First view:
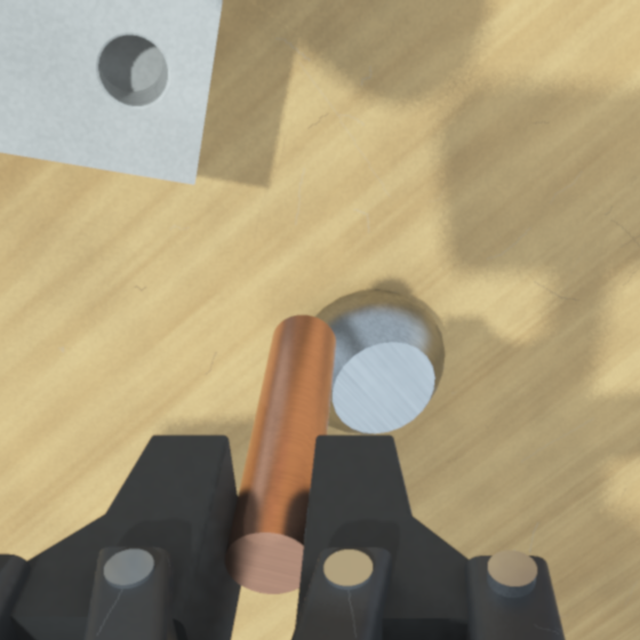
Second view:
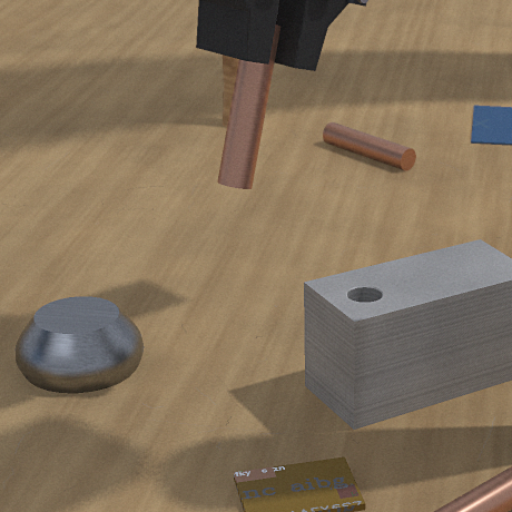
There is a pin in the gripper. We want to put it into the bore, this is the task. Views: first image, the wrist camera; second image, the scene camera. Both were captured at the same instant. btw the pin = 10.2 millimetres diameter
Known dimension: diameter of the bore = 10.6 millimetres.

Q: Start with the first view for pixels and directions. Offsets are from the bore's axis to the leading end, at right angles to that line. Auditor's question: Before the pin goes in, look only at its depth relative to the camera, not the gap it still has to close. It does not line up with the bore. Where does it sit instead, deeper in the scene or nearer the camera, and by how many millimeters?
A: Deeper in the scene, 38.7 mm

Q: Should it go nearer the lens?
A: Yes

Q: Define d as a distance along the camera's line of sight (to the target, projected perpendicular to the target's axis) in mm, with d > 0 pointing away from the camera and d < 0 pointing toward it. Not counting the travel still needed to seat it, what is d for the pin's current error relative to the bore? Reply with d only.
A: 38.7

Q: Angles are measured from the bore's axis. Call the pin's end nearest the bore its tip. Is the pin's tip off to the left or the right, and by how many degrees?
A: The right, 17.3°

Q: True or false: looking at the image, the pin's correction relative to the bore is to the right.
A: False
